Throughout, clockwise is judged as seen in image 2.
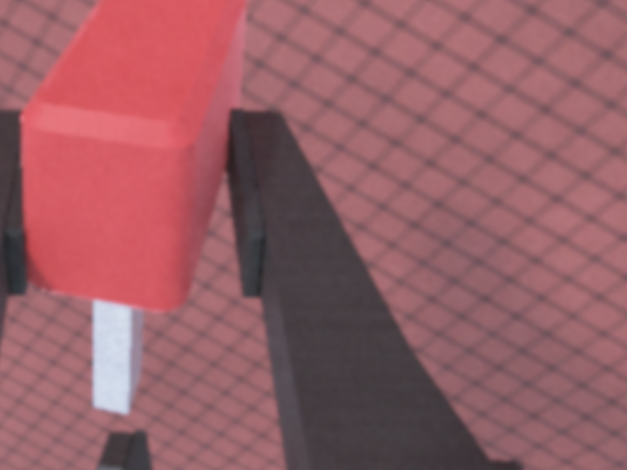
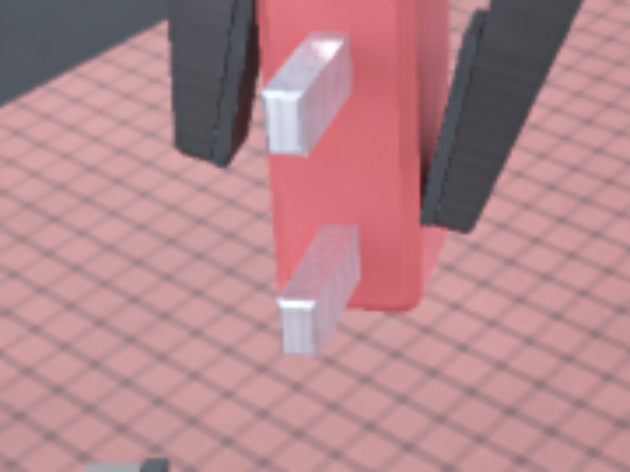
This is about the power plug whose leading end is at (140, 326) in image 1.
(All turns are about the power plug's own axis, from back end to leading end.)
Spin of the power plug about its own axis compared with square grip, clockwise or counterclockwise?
Counterclockwise

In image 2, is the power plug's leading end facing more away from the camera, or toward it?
Toward
